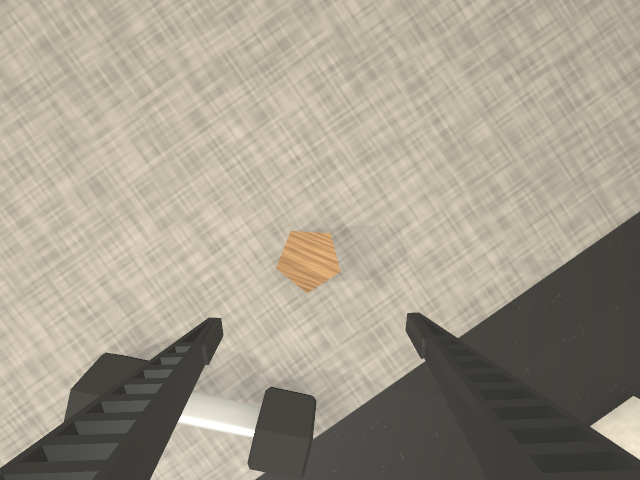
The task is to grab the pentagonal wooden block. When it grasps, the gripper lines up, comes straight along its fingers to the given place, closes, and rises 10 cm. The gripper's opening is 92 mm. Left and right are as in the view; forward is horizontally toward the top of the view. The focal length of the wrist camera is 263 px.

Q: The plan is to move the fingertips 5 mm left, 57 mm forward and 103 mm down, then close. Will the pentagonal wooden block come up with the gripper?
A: No.

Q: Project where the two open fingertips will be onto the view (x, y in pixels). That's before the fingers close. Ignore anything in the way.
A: (256, 221) and (359, 219)

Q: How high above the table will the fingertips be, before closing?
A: 27 mm
